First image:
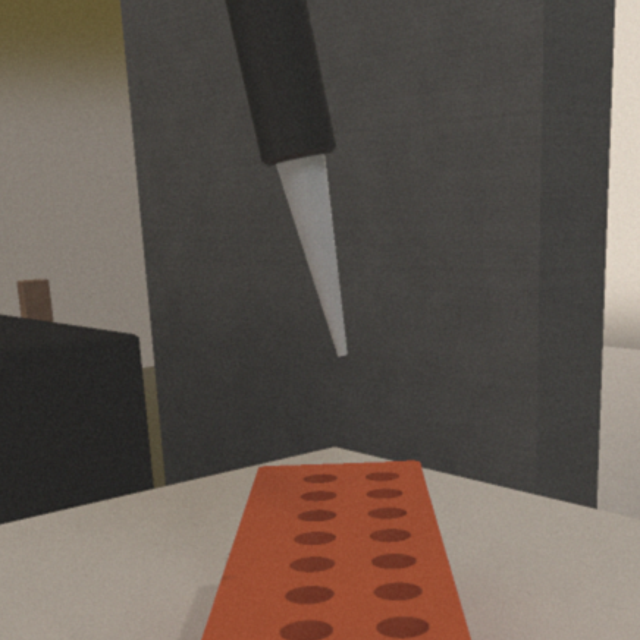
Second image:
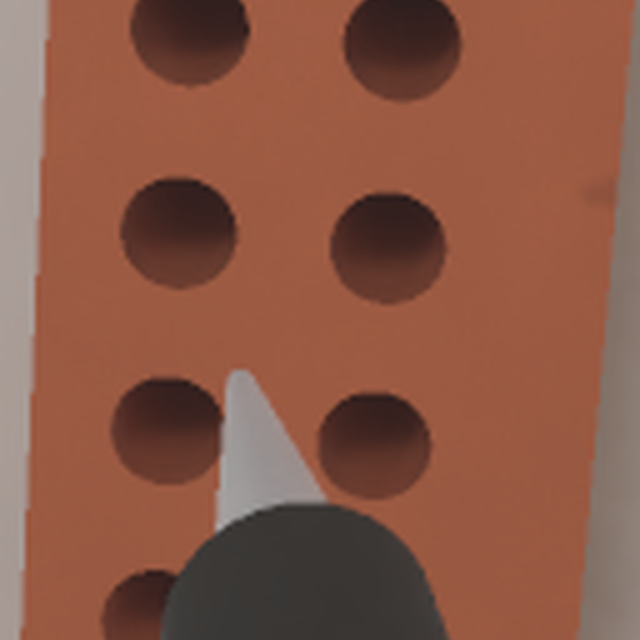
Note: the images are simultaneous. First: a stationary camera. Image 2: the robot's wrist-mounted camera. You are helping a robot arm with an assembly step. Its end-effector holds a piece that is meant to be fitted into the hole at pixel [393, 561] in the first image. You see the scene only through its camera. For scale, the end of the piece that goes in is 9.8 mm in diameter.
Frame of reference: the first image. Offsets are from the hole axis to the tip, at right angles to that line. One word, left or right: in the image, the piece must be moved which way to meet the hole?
right
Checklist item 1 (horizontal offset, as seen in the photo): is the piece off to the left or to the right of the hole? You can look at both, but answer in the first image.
Left
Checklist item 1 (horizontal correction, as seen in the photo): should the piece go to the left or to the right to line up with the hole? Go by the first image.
Right
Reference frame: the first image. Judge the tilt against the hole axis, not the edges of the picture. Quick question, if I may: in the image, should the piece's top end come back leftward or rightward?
It should come back 10° rightward.
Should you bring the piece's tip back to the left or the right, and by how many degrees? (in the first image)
The left, 10°
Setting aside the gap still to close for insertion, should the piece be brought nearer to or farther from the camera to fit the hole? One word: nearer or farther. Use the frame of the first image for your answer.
farther
